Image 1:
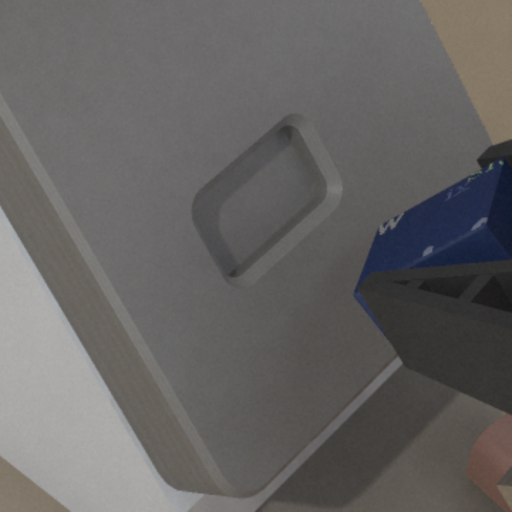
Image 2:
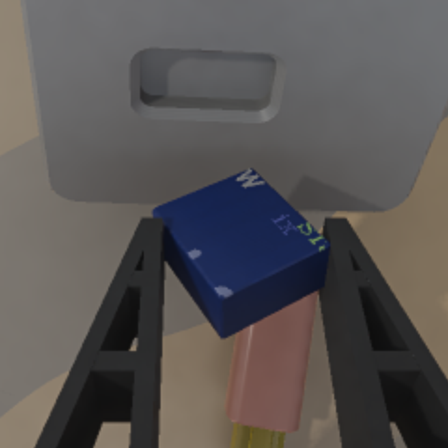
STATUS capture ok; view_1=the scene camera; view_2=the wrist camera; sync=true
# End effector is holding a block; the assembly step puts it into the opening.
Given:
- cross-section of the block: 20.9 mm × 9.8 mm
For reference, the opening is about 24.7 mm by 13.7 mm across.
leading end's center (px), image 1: (384, 284)
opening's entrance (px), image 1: (269, 199)
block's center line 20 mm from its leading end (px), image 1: (498, 223)
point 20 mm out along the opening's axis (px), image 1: (359, 193)
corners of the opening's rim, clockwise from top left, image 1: (194, 207), (299, 117), (339, 192), (237, 284)
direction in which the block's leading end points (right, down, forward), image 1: [-0.72, 0.46, 0.52]
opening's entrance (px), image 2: (206, 87)
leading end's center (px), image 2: (204, 206)
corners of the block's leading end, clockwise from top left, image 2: (151, 207), (252, 166), (252, 206), (155, 248)
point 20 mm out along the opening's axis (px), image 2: (208, 168)
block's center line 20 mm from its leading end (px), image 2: (268, 280)
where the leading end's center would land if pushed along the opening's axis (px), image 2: (203, 148)
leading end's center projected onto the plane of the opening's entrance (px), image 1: (318, 285)
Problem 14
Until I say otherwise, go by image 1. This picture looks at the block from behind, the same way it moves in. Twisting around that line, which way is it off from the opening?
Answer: Counterclockwise.
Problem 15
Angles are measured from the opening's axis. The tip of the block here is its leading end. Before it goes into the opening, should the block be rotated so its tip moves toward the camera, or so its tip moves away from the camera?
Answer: It should be rotated so its tip moves away from the camera.
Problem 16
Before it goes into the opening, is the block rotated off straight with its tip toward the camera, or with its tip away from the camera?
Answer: It's rotated with its tip toward the camera.
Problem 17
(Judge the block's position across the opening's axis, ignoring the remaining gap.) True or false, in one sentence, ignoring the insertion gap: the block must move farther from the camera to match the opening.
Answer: False, it must not move farther from the camera.
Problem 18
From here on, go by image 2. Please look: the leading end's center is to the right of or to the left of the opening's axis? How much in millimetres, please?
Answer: left, 0.9 mm
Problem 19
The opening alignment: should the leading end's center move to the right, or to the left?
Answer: right
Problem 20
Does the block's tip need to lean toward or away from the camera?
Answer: It needs to lean toward the camera.
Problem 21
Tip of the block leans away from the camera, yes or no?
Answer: Yes
